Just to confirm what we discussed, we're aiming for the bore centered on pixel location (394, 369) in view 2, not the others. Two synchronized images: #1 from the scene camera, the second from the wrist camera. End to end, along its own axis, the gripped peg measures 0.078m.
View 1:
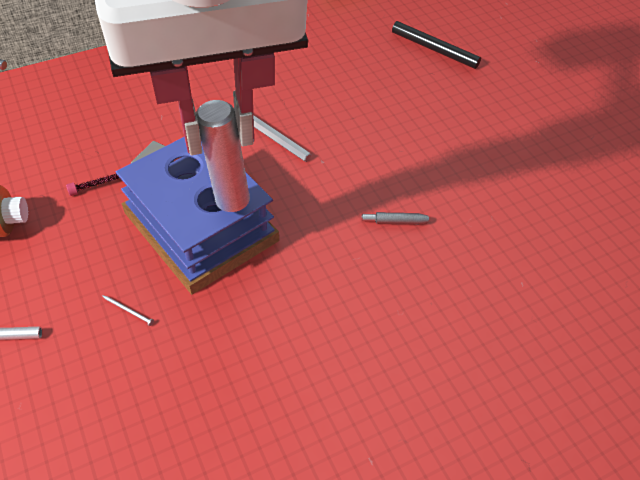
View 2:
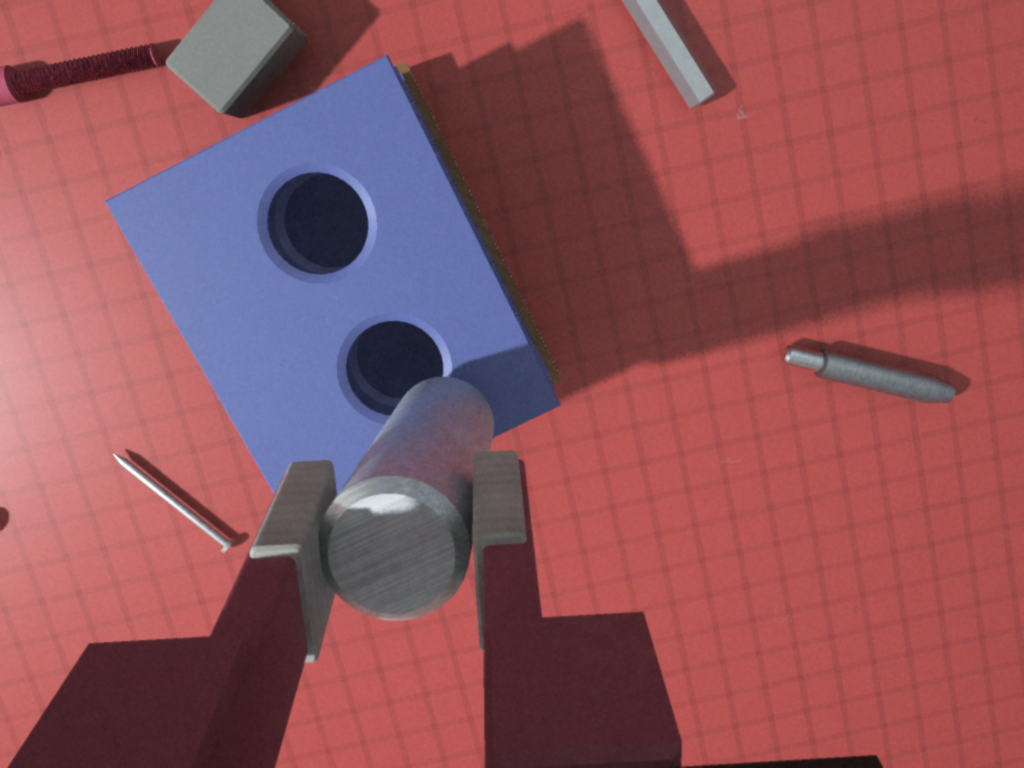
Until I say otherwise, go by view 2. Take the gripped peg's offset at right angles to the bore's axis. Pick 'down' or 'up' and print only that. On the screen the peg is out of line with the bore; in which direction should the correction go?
up

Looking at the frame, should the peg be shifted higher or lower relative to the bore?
Higher

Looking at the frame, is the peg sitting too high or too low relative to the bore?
Too low

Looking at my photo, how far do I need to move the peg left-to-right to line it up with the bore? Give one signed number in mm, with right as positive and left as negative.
-11.9 mm

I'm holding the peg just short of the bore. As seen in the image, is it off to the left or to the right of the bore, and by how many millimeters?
To the right, 11.9 mm

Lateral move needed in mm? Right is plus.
-11.9 mm

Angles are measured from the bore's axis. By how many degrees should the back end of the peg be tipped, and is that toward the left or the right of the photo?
3°, toward the right.

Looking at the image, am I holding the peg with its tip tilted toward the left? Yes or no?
No
